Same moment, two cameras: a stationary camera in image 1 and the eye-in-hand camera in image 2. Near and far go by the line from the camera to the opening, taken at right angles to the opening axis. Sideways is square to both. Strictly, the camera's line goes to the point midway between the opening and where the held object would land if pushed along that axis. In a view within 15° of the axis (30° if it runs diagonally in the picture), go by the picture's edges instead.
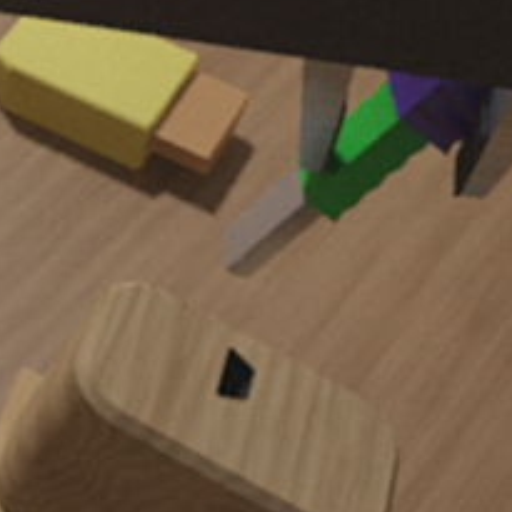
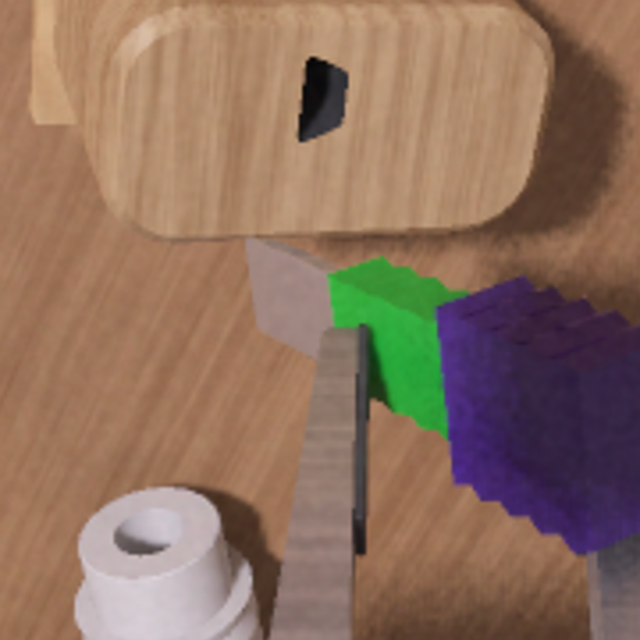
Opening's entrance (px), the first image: (237, 377)
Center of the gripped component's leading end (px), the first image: (234, 258)
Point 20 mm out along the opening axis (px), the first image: (299, 302)
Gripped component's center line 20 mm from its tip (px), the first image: (339, 169)
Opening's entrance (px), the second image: (323, 99)
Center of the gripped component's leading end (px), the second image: (269, 278)
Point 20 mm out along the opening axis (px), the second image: (380, 187)
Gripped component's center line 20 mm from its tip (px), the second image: (391, 335)
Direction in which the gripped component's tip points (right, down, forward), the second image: [-0.54, -0.22, 0.81]
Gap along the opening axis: 27.0 mm
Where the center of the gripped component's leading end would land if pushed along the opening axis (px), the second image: (206, 148)
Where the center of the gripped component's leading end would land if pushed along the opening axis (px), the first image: (153, 363)
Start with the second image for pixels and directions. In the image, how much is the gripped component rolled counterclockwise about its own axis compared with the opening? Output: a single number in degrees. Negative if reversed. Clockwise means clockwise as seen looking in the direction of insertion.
8
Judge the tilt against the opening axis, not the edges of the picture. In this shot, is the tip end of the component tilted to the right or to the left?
It's tilted to the left.
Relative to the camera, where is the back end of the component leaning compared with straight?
Toward the camera
